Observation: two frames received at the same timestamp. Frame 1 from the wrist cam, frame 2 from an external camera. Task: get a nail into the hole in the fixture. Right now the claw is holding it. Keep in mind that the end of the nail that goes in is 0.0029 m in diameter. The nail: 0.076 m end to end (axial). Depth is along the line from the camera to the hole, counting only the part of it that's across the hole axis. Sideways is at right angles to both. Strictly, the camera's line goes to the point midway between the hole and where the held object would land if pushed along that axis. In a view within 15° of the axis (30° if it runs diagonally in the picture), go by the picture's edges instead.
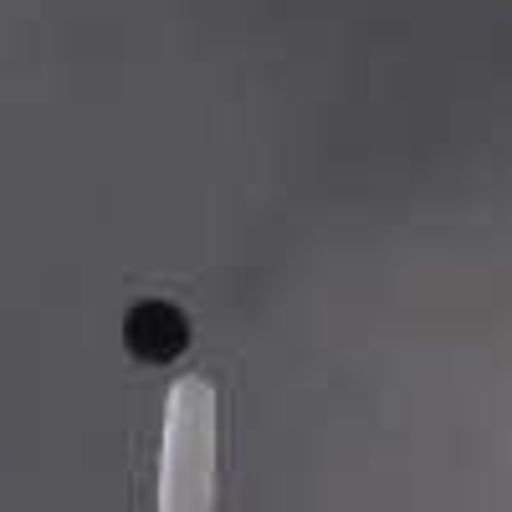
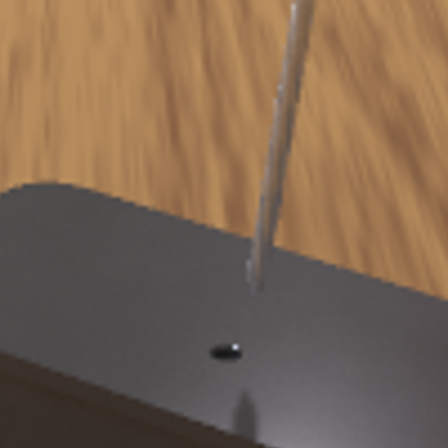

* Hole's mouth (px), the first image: (155, 335)
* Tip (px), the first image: (193, 376)
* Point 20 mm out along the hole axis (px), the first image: (112, 423)
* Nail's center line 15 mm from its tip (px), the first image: (187, 463)
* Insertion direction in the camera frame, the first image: [0.12, -0.40, 0.91]
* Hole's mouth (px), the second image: (226, 352)
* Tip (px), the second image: (254, 300)
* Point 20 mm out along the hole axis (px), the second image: (233, 221)
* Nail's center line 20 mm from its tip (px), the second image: (276, 170)
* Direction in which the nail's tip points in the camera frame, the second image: [-0.13, 0.81, 0.56]
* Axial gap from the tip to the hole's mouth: 8 mm
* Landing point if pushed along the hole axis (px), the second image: (250, 354)
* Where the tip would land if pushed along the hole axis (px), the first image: (208, 340)
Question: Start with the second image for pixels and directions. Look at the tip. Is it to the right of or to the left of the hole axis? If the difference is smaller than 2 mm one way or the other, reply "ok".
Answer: Right
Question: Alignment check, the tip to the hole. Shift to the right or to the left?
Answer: Left
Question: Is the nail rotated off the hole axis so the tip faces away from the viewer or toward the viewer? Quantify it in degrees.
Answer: 4° away
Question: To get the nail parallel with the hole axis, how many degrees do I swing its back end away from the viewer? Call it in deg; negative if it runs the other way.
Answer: 4
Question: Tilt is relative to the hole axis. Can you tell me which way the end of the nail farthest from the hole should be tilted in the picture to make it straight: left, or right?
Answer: Left
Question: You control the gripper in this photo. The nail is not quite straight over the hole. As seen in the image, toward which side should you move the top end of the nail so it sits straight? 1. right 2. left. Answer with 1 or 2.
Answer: 2
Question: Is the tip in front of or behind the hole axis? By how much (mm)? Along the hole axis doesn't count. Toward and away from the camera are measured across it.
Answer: 0 mm
